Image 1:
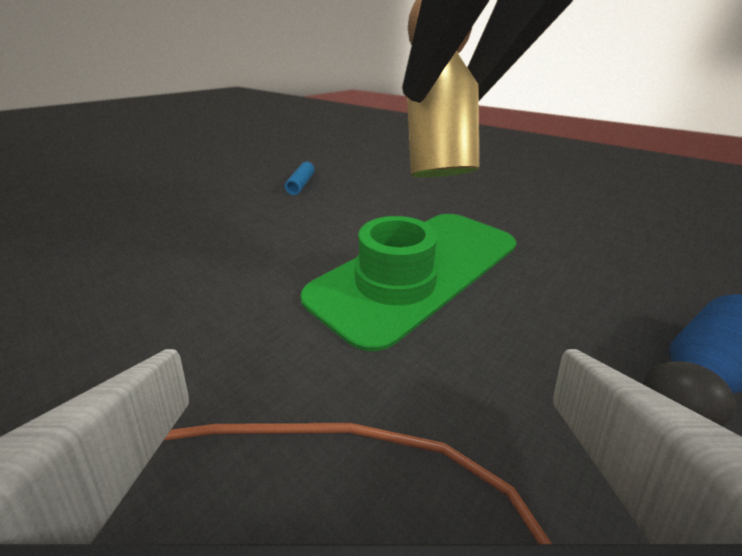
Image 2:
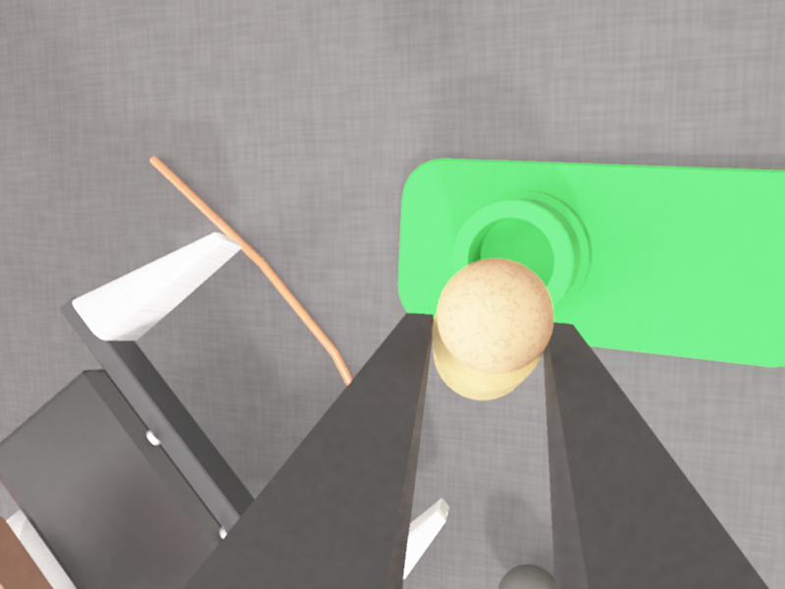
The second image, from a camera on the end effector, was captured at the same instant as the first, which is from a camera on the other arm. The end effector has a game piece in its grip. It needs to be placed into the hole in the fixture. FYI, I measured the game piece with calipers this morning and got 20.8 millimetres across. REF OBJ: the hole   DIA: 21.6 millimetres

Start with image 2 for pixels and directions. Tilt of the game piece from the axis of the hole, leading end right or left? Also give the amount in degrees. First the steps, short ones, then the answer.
Leading end at [481, 351]
50 mm back along its center line: [498, 305]
If it were straight, that would be at [401, 416]
The difference has a component of 86.6 px right
At about 6.39 px/mm, that's 86.6 / 6.39 = 13.6 mm
Its back end leans asin(13.6 / 50) = 16° that way, so its leading end points left
So: left, 16°

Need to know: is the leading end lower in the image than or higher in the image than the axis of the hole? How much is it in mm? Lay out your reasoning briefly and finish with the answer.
Leading end at [481, 351], hole at [510, 261]
Gap along the axis ≈ 27.4 mm
Pushed straight in, it lands at [508, 329]
Its miss has a component of 68.1 px toward the bottom of the picture
Scale that way ≈ 4.01 px/mm
Offset = 68.1 / 4.01 = 17.0 mm
So: lower, 17.0 mm

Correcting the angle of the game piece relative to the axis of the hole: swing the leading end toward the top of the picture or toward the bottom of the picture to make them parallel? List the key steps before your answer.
Leading end at [481, 351]
50 mm back along its center line: [498, 305]
If it were straight, that would be at [401, 416]
The difference has a component of 111.4 px toward the top of the picture
At about 6.48 px/mm, that's 111.4 / 6.48 = 17.2 mm
Its back end leans asin(17.2 / 50) = 20° that way, so its leading end points toward the bottom of the picture
So: up
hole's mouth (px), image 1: [397, 233]
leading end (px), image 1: [444, 173]
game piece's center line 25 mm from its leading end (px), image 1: [441, 86]
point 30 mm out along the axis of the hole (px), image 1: [401, 153]
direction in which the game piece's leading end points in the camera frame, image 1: [0.07, 0.98, 0.18]
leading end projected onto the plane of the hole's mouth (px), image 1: [434, 248]
